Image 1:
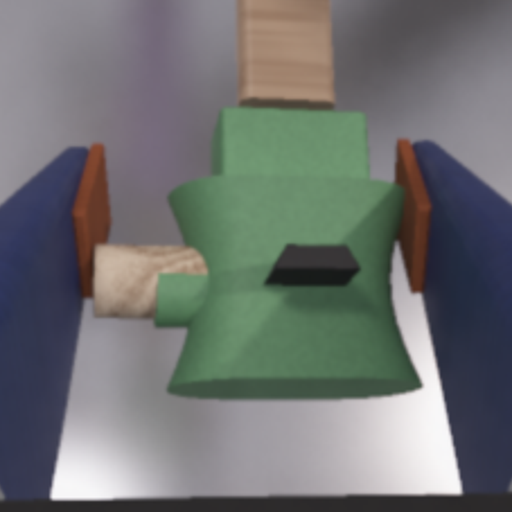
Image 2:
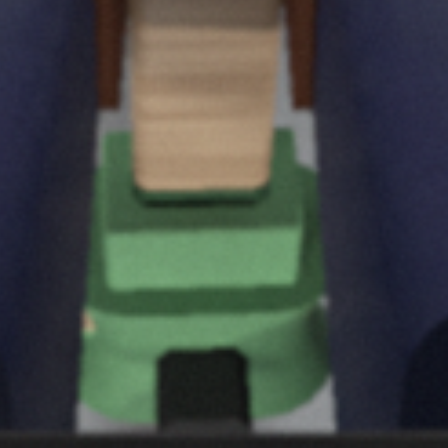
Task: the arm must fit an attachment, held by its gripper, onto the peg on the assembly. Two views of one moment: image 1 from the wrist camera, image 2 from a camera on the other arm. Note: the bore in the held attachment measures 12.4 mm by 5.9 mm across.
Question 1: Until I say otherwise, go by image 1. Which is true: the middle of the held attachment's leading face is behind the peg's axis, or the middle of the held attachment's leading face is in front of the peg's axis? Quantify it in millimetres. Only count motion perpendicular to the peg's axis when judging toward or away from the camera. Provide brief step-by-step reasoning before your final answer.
Image 1: leading end at (286, 126), peg at (285, 107)
Image 2: leading end at (200, 178), peg at (201, 162)
Let g be the gap along the axis, d the offset away from image 1's camera, and s the offset to the right in image 1
s ≈ 0.0 mm
In image 1 it looks 2.3 mm out along the axis: 0.92 g + 0.4 d = 2.3
In image 2 it looks 1.5 mm out along the axis: 0.54 g - 0.84 d + 0.11 s = 1.5
Solving: g = 2.6 mm, d = -0.1 mm
So: In front, 0.1 mm

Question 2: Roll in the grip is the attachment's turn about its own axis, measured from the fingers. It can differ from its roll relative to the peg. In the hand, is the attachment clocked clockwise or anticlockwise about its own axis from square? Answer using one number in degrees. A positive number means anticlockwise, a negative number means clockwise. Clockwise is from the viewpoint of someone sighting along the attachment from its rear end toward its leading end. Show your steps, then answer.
Across its leading end, its midline runs from (215, 124) to (356, 129)
Square in the fingers, that would run from (214, 128) to (358, 125)
So it's rolled about 9° clockwise
So: -9

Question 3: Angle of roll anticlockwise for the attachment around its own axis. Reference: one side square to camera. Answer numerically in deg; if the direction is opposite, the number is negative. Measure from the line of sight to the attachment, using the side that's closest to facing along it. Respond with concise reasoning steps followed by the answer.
Across its leading end, its midline runs from (215, 124) to (356, 129)
Square to the camera, that would run from (215, 129) to (358, 124)
So it's rolled about 11° clockwise
So: -11

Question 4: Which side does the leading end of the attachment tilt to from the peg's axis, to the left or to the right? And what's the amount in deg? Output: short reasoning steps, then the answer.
Leading end at (286, 126)
30 mm back along its center line: (295, 369)
If it were straight, that would be at (294, 369)
The difference has a component of 1.1 px to the right
At about 8.78 px/mm, that's 1.1 / 8.78 = 0.1 mm
Its rear end leans asin(0.1 / 30) = 0° that way
So: 0°
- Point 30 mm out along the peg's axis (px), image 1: (293, 347)
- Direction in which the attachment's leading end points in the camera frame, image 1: [-0.02, -0.95, 0.33]
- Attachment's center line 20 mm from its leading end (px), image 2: (199, 286)
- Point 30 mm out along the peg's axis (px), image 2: (197, 319)
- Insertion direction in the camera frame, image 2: [0.02, -0.63, -0.77]
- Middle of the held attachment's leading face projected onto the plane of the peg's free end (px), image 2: (201, 163)
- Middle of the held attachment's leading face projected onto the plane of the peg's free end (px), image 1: (285, 107)

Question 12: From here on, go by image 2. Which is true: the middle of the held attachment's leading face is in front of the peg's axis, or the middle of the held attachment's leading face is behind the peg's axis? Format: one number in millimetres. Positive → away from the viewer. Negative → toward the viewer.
-0.1
